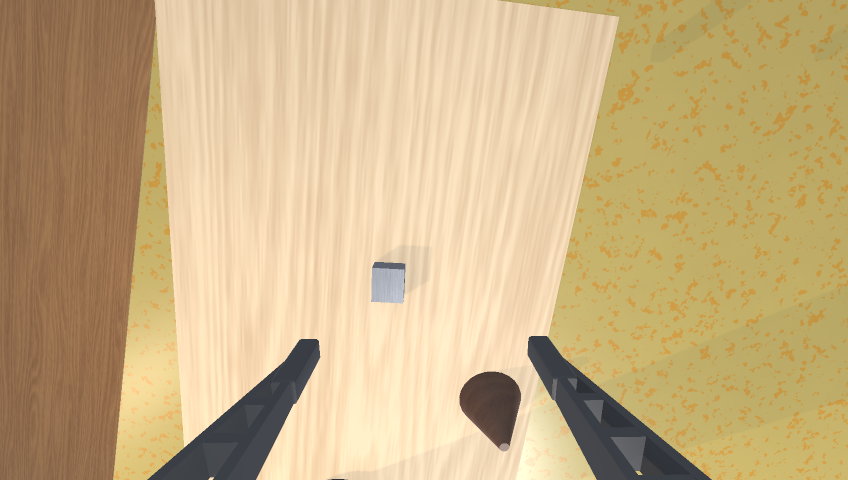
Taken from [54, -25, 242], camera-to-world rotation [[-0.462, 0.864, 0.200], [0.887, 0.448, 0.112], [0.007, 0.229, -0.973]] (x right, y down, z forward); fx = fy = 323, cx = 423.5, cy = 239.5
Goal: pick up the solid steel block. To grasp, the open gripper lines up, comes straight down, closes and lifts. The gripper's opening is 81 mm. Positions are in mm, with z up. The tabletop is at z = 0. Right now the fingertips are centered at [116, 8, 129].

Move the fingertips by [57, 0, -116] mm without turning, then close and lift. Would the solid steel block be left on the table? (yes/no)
yes
